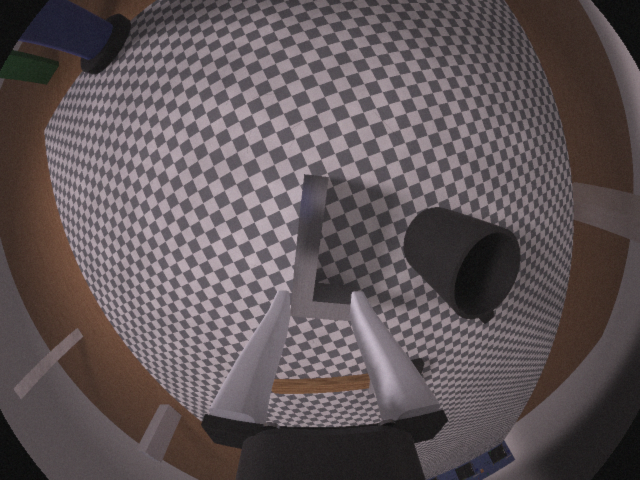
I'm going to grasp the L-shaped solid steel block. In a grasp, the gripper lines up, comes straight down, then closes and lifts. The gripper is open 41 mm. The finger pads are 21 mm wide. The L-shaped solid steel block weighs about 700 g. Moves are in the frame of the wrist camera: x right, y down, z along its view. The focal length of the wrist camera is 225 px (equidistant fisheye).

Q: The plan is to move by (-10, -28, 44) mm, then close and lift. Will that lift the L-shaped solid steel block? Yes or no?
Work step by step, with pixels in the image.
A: Open fingertips: (285, 258) and (333, 258)
Their height above the table: 11 mm
Way in: clear.
The fingers overlap it by 24 mm from their tips.
Width at the pads: 17 mm
Once gripped, the pads press on it about 5° from head-on.
Weight: about 700 g
Center of mass: (315, 262), 7 mm horizontally from the middle of where it's gripped
The pads can hold that.
Answer: Yes
